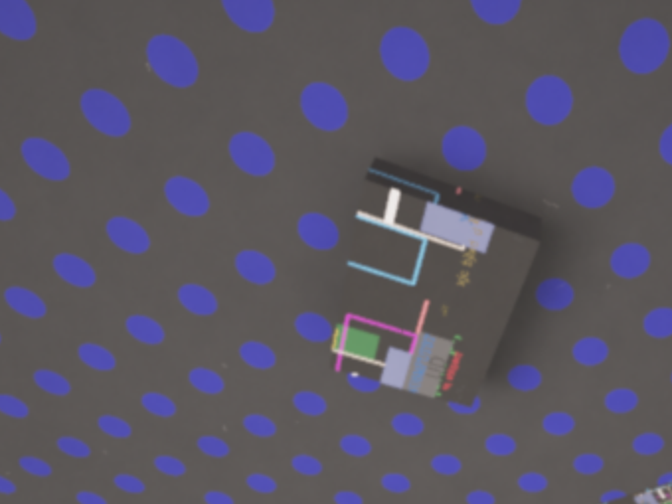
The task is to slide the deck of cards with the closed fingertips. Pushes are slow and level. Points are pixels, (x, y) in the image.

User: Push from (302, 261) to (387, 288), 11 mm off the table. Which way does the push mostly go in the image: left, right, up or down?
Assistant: right

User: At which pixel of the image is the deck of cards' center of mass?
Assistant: (429, 297)

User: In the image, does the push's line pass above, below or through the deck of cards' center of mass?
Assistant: Through it

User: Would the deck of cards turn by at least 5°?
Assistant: No.
